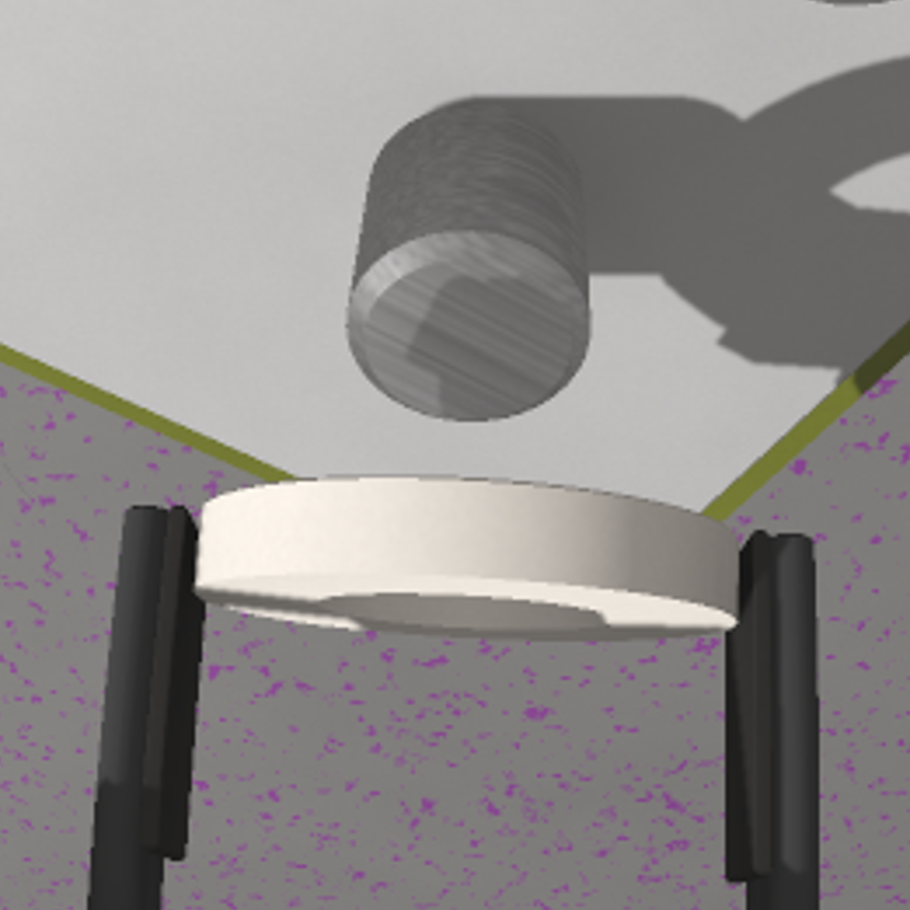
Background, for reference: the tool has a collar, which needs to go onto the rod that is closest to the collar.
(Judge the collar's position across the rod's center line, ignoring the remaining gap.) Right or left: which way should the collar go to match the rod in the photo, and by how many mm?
Left, 1 mm
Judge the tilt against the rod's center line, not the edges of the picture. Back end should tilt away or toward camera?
toward
